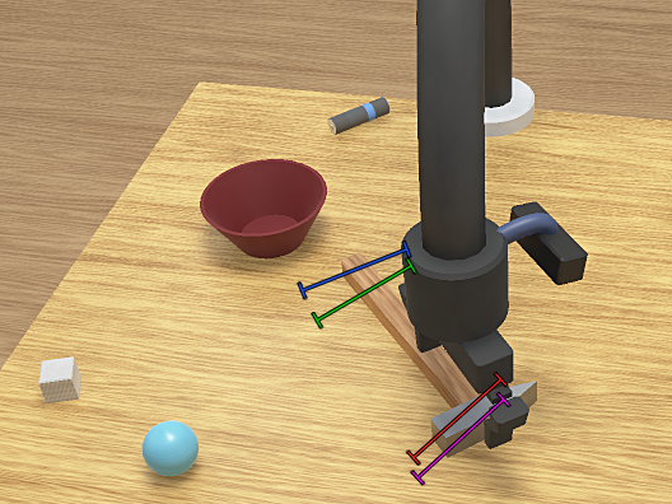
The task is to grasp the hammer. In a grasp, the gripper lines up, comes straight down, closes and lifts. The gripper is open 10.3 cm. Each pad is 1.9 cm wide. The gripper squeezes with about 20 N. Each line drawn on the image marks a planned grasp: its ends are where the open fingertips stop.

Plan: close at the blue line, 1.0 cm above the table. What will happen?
It swings in the fingers, since they grip too far from its center of mass.
